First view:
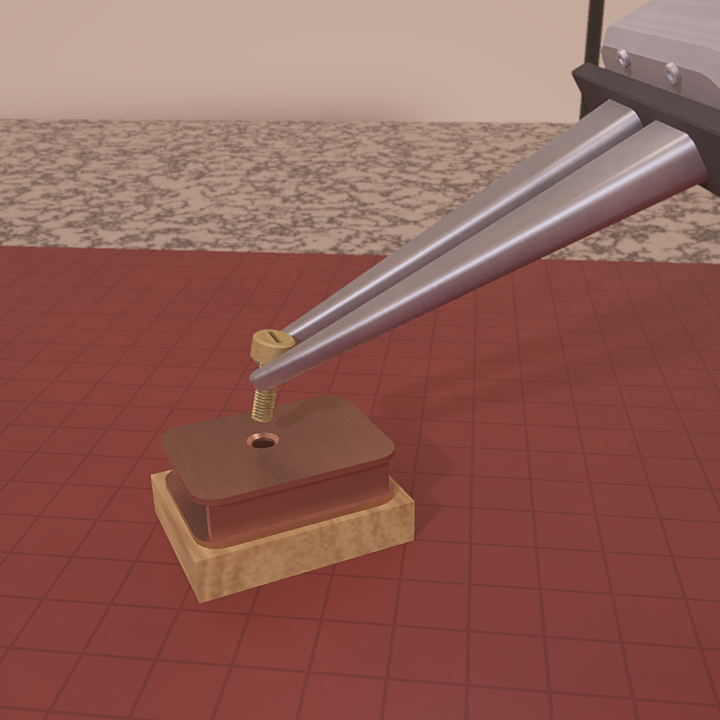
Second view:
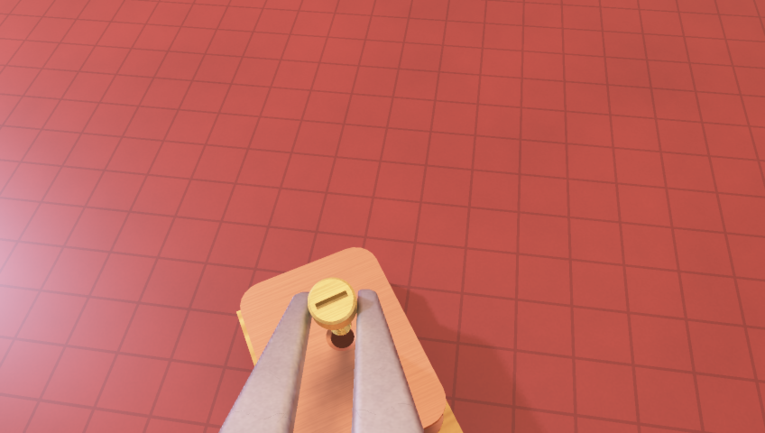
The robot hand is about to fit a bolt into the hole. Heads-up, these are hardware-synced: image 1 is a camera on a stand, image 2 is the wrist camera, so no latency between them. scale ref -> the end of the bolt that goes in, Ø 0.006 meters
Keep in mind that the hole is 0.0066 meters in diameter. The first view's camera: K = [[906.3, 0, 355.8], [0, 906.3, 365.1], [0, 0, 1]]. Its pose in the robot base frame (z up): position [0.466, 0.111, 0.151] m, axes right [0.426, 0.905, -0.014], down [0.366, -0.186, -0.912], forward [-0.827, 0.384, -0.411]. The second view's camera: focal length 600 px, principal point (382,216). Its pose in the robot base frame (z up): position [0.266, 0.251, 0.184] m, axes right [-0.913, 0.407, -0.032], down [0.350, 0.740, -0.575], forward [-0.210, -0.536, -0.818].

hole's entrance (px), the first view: (262,440)
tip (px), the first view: (261,417)
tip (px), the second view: (340,325)
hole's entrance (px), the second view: (342,335)
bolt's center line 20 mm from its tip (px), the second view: (333,305)
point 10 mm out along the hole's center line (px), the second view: (338,320)
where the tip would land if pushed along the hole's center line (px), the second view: (343,335)
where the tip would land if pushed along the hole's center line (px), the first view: (263,439)
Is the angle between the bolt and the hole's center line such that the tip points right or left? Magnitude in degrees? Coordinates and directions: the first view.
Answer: left, 11.3°
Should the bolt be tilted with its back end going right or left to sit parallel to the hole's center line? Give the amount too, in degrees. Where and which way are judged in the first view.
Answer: left, 11.3°
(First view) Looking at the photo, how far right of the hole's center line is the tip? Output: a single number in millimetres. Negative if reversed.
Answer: 0
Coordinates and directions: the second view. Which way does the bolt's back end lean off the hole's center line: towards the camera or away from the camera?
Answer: towards
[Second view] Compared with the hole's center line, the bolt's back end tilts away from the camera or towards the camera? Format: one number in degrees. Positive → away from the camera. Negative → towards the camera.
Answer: -11.1
